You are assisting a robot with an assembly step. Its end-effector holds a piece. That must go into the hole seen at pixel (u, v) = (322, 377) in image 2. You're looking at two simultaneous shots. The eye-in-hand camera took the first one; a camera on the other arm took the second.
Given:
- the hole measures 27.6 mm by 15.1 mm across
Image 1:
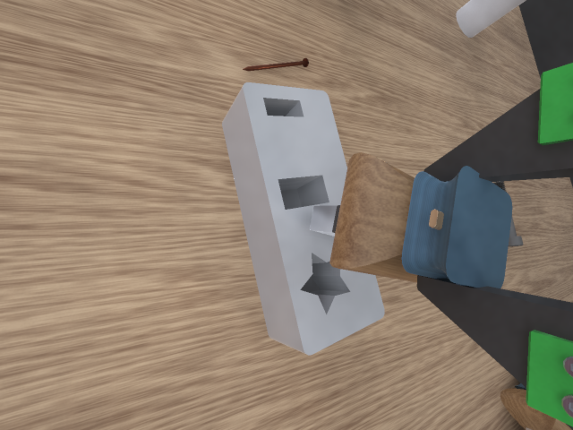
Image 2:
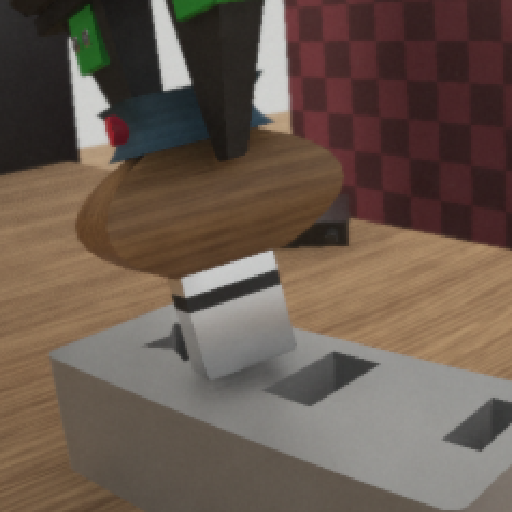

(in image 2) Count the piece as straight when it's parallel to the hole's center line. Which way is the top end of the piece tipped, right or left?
It's tipped left.
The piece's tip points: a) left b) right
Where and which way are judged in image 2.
b
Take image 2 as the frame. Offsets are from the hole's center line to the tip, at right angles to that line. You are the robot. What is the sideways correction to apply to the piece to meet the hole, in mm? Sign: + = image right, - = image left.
+18.7 mm
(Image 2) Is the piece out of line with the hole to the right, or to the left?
left
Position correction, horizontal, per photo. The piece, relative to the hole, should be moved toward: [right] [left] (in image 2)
Right
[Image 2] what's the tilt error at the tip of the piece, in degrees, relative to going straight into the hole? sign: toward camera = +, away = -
+8°
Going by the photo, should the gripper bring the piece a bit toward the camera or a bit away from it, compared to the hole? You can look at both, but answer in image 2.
A bit toward the camera, 6.8 mm.
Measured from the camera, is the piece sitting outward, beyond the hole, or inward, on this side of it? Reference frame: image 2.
Outward
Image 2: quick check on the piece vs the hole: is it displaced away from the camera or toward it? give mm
away from the camera, 6.8 mm
